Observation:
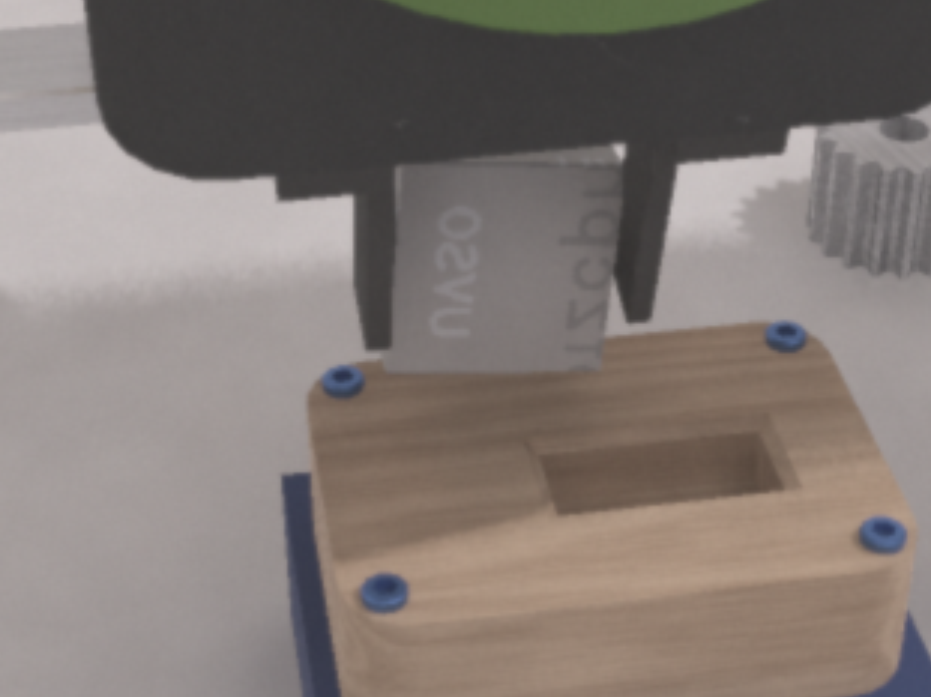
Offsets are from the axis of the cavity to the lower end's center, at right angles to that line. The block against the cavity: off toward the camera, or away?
away
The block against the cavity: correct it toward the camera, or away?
toward the camera
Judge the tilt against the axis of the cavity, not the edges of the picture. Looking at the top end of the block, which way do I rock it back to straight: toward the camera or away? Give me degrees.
Toward the camera, 9°
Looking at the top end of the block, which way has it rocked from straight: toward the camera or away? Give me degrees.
Away from the camera, 9°
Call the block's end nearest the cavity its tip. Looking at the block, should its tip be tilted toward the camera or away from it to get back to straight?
away
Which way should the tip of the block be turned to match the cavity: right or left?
Right
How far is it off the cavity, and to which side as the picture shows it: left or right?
23.9 mm to the left
